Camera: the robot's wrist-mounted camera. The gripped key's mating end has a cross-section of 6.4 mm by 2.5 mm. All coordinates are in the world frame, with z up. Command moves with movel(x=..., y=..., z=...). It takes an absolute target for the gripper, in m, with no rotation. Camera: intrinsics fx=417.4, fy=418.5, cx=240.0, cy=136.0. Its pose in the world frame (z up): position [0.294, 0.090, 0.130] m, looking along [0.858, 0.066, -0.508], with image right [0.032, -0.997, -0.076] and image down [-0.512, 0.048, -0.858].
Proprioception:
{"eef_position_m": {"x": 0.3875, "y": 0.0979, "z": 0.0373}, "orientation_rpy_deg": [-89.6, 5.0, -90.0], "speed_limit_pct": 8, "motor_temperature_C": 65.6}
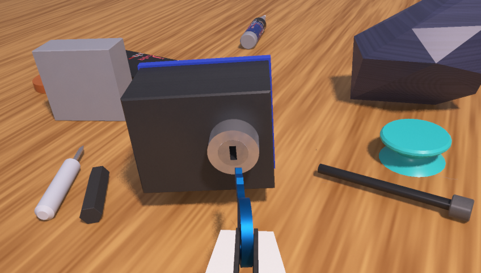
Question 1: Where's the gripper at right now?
{"x": 0.3875, "y": 0.0979, "z": 0.0373}
